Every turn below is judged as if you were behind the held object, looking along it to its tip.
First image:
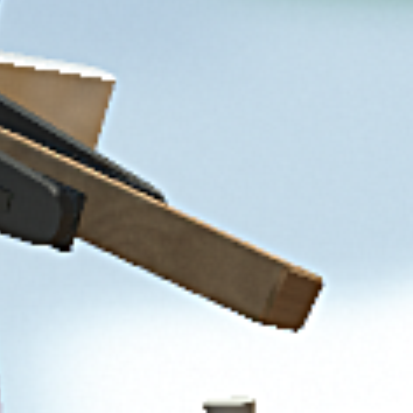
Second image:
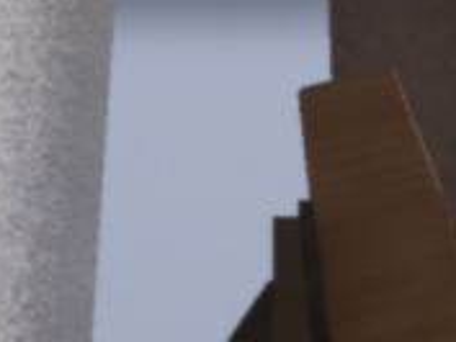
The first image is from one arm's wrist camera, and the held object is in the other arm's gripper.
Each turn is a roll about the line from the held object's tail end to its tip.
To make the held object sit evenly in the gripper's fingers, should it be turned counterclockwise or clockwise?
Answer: Clockwise
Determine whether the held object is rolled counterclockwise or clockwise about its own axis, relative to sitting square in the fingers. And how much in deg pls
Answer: Counterclockwise, 14 deg
